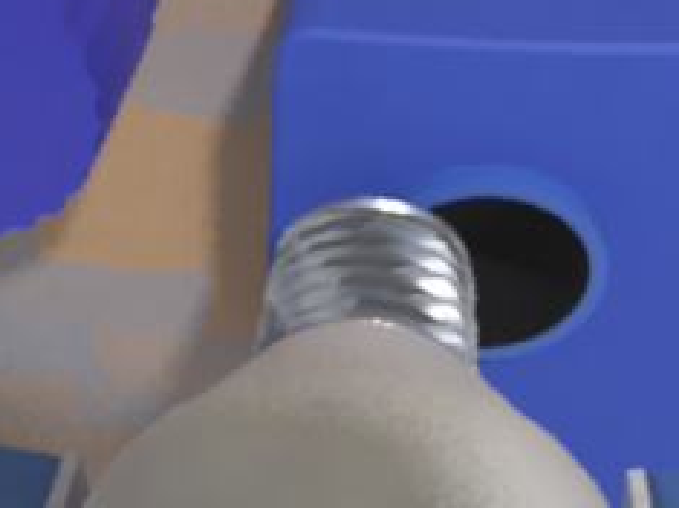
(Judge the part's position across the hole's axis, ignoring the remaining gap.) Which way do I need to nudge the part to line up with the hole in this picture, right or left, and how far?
Right, 9.4 mm
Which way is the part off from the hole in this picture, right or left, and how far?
Left, 9.4 mm
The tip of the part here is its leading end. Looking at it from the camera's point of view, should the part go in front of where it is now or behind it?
behind
